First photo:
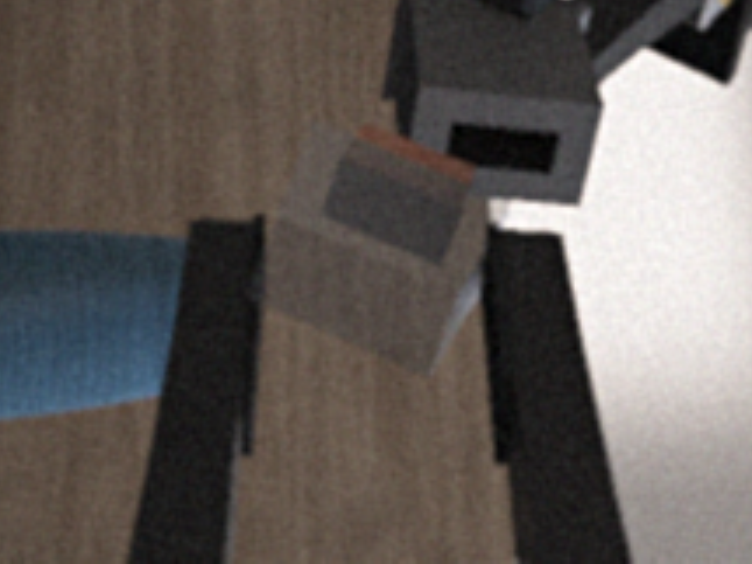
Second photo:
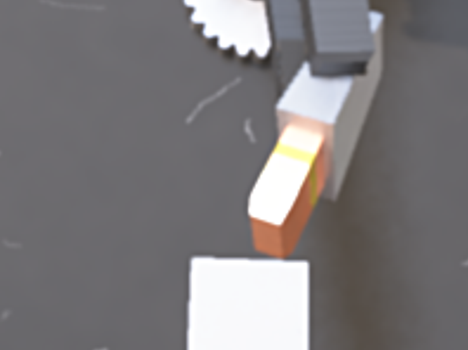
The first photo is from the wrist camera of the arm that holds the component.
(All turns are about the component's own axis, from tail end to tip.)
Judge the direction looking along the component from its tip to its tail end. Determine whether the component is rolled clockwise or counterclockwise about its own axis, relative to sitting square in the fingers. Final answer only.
counterclockwise
